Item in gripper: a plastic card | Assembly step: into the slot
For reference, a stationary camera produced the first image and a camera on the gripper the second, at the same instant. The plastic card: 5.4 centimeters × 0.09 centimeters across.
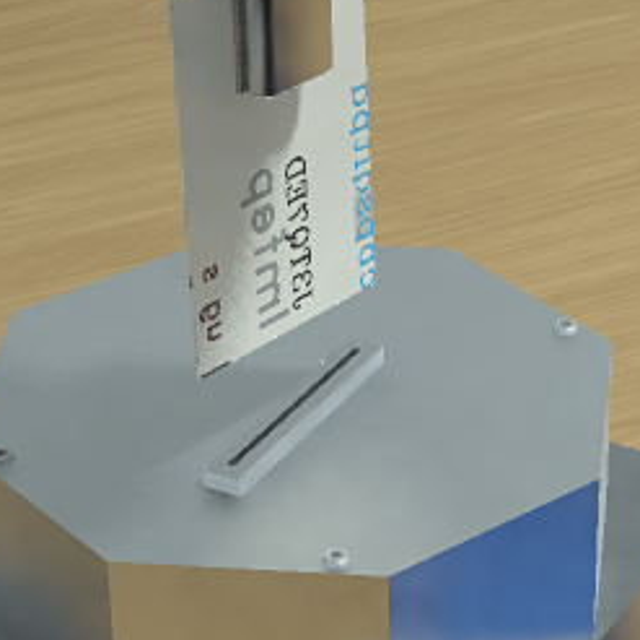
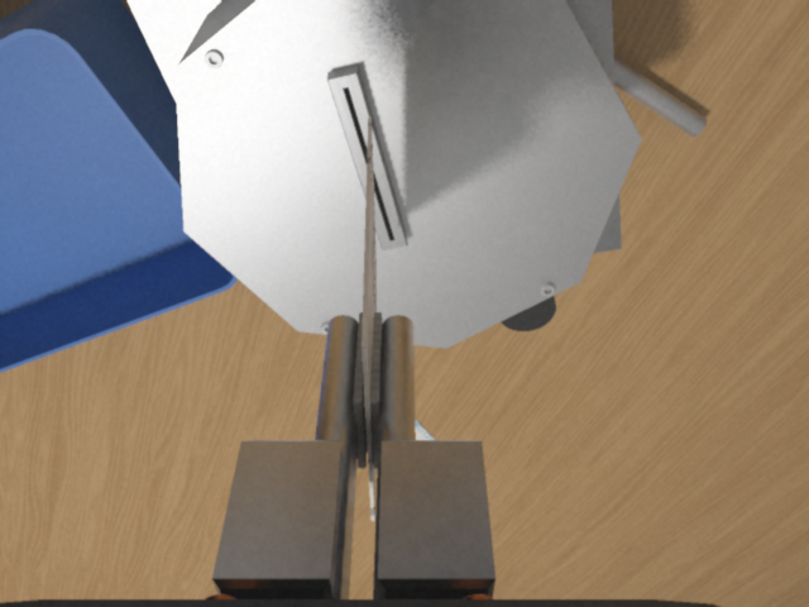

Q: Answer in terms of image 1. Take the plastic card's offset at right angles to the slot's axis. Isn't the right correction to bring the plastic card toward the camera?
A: Yes
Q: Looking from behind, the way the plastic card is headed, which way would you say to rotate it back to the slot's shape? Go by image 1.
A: Counterclockwise.
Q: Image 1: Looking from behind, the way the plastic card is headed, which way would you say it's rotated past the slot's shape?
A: Clockwise.
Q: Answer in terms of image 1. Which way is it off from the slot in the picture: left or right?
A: Left
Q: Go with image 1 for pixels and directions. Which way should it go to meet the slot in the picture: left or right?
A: Right
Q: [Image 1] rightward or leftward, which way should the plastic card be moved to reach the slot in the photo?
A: rightward
